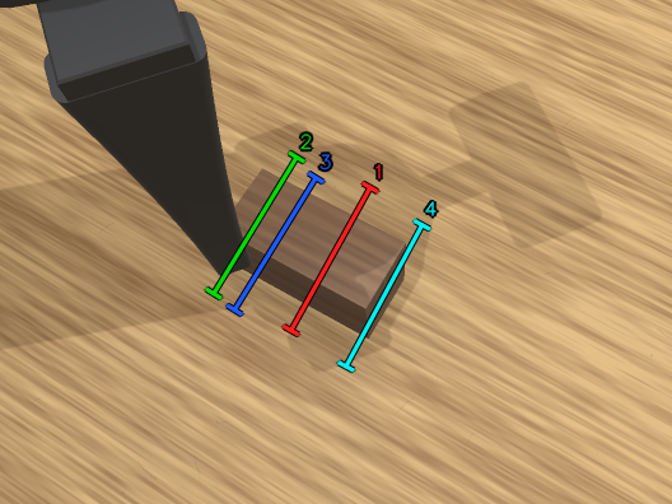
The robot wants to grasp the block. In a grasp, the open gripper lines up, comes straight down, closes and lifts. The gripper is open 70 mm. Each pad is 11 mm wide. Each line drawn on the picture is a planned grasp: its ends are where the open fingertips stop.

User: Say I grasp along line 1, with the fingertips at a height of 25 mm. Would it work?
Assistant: Yes.
